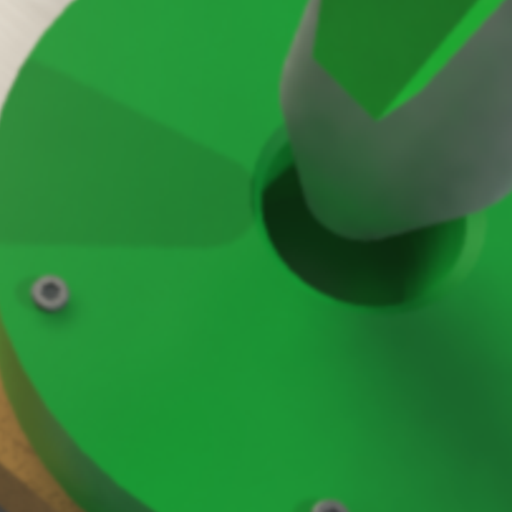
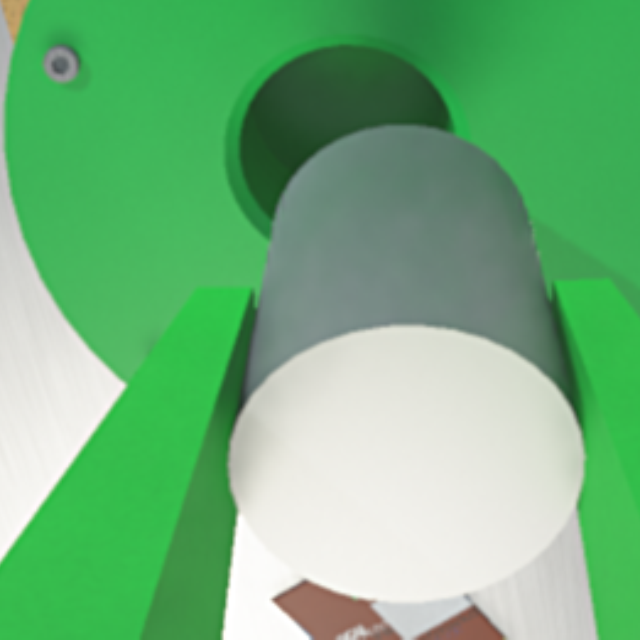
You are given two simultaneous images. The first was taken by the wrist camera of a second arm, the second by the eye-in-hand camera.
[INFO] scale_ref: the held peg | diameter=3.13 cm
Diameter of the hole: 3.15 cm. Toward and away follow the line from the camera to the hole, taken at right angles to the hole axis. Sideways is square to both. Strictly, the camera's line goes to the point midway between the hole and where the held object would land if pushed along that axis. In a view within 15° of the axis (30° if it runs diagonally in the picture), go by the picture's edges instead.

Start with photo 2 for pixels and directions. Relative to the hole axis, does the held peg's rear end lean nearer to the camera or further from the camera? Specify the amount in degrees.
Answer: further, 2.6°
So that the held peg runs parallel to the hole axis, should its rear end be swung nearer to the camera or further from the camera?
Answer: nearer
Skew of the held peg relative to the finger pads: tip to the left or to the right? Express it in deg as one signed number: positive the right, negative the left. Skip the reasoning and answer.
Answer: 0.0
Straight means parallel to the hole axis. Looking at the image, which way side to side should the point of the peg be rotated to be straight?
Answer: Left
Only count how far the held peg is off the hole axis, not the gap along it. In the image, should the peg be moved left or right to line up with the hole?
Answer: Left
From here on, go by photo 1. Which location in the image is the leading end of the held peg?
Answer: (357,191)
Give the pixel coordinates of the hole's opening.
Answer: (368,202)
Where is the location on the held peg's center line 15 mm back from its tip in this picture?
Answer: (398,123)
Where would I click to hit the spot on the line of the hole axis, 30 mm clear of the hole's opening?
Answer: (454,80)
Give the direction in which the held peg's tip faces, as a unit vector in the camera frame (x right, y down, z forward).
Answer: [-0.05, 0.35, 0.94]
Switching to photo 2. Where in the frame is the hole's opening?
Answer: (347,155)
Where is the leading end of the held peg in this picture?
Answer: (400,181)
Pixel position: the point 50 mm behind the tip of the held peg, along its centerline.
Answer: (405,391)
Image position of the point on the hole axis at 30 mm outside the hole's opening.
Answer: (349,241)
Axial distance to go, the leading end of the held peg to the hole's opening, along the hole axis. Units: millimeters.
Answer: 10.8 mm
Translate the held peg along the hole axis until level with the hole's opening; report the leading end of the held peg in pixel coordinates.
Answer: (397,154)
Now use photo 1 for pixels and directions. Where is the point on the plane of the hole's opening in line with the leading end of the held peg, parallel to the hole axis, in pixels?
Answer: (333,227)
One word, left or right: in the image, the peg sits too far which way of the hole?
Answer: left
